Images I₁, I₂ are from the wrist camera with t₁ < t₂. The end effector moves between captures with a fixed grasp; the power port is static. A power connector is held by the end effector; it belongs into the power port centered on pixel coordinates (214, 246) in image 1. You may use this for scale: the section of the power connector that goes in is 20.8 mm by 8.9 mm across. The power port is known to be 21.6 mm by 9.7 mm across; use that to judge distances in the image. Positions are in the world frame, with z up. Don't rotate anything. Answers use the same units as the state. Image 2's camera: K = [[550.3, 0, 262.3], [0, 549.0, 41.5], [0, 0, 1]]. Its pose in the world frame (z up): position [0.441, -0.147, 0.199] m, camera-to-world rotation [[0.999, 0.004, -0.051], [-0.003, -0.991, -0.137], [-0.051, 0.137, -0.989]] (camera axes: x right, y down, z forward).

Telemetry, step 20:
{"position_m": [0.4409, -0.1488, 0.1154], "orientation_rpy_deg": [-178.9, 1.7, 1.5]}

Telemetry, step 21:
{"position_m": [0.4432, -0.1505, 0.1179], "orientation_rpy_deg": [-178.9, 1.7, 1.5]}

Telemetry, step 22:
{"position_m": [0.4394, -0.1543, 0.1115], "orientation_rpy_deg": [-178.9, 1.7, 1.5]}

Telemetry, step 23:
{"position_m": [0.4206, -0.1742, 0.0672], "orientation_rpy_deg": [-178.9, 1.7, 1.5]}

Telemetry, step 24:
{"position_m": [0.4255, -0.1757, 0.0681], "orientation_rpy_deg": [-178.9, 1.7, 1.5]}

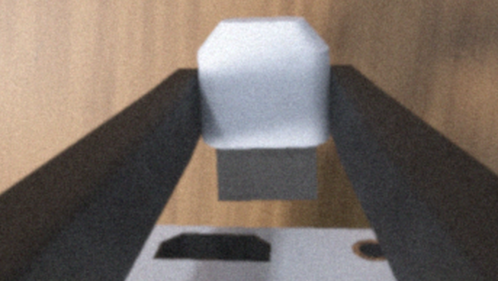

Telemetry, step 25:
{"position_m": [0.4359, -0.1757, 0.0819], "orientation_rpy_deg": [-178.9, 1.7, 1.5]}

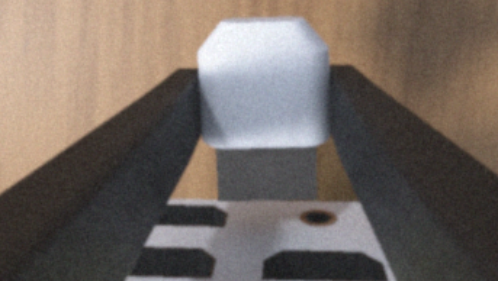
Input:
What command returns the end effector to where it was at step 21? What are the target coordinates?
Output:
[0.4432, -0.1505, 0.1179]
